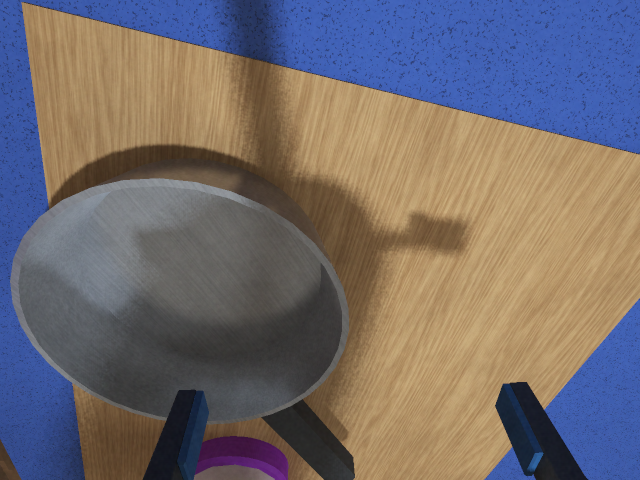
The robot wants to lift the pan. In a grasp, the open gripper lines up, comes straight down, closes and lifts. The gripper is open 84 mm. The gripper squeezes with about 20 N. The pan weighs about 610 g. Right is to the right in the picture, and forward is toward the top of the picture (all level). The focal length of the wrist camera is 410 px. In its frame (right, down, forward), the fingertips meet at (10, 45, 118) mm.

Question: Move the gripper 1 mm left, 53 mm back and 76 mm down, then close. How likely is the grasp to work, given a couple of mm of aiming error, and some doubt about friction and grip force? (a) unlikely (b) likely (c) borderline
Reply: a
